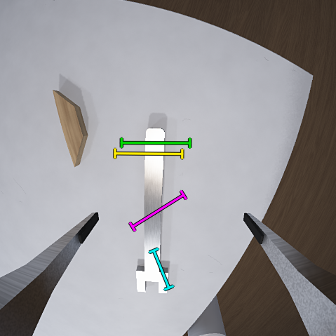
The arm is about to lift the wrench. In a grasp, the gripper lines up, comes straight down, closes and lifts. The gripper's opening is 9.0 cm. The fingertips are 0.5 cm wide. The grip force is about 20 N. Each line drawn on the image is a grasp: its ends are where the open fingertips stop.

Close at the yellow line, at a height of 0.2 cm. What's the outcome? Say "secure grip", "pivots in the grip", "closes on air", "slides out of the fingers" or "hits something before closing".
pivots in the grip
